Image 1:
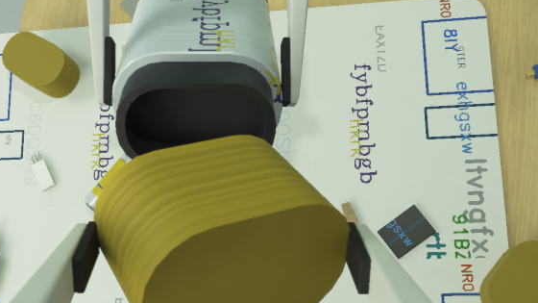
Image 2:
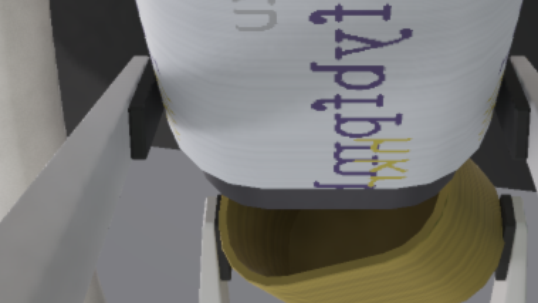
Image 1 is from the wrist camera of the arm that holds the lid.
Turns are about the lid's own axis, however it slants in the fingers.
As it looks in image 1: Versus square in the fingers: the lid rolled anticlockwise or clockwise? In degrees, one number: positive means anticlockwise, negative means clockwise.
-4
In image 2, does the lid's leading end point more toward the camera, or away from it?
Toward
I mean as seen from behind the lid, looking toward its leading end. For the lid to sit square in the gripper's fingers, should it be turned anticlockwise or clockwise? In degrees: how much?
4° anticlockwise
